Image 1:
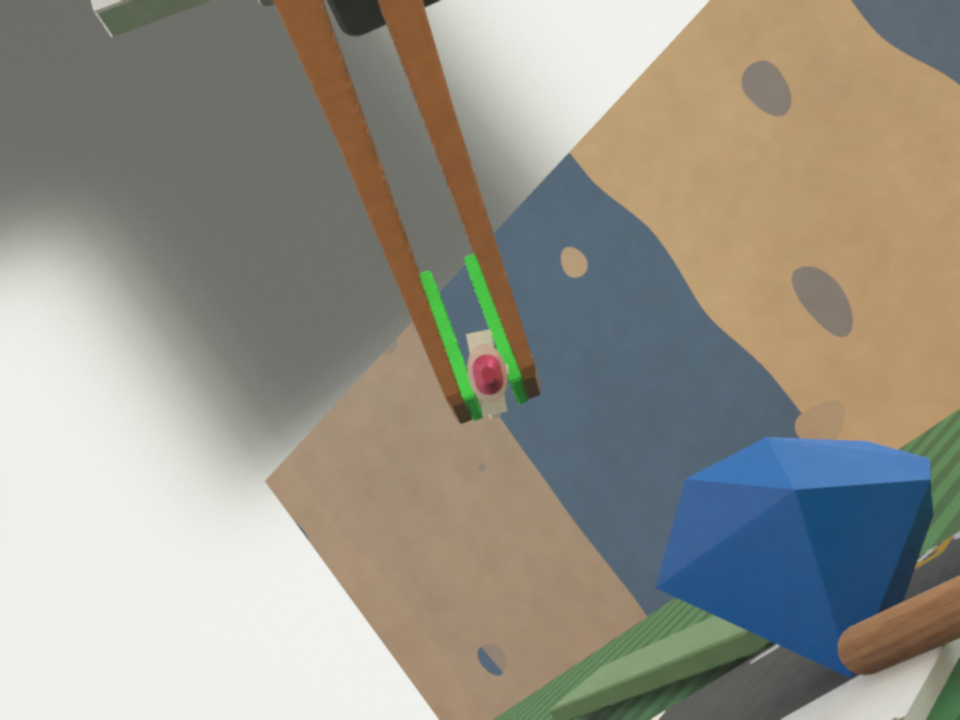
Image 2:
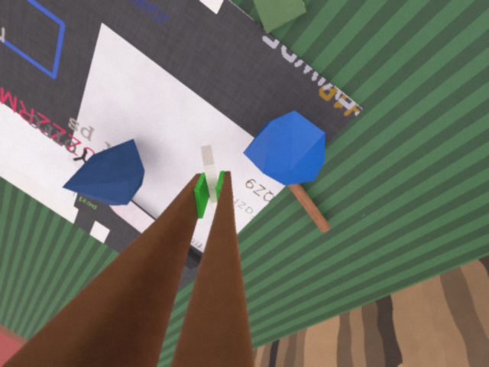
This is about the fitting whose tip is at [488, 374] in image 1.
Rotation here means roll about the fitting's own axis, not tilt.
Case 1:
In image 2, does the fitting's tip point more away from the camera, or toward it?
Away

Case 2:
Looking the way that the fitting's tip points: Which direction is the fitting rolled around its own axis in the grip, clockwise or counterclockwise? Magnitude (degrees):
Counterclockwise, 9°

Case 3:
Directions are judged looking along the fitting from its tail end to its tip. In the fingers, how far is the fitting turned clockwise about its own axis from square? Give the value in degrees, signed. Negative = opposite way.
-9

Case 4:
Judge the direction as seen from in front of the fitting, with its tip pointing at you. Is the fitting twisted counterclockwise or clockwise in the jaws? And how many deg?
Clockwise, 9°

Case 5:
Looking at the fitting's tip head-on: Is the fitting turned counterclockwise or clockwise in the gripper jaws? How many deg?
Clockwise, 9°
